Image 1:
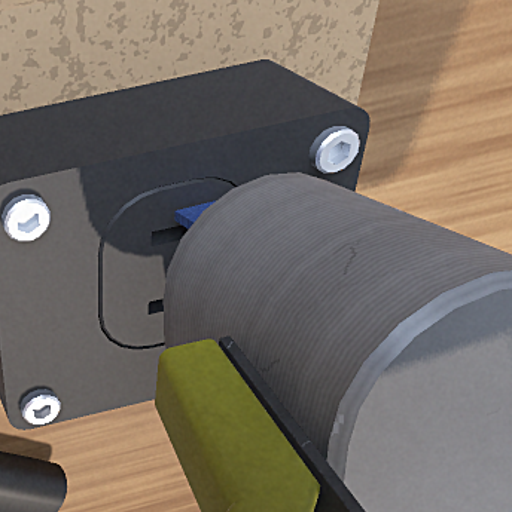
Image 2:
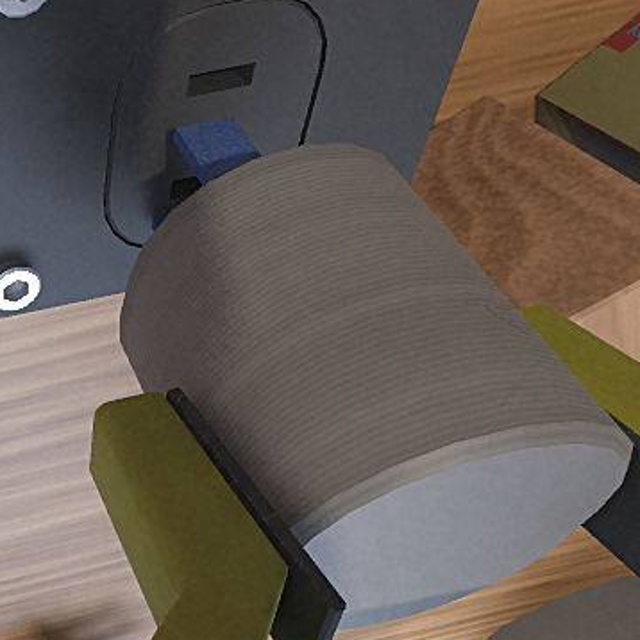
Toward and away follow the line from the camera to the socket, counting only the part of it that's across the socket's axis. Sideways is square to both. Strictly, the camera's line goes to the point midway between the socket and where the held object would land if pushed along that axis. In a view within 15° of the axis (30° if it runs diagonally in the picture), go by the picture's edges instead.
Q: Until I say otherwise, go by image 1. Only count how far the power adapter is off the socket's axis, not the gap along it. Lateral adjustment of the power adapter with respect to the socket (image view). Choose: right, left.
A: Left

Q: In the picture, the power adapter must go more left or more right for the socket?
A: More left

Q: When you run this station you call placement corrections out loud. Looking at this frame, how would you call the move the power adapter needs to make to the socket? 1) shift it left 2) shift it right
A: 1

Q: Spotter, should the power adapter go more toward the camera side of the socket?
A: No

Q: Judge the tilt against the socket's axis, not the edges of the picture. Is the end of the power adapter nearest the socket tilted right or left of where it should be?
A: left

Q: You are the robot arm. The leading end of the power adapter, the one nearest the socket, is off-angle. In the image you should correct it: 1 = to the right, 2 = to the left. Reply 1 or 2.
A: 1

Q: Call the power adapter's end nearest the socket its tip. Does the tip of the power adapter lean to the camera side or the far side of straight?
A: It leans to the far side, by 5°.

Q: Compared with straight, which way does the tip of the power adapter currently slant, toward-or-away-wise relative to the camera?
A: Away from the camera
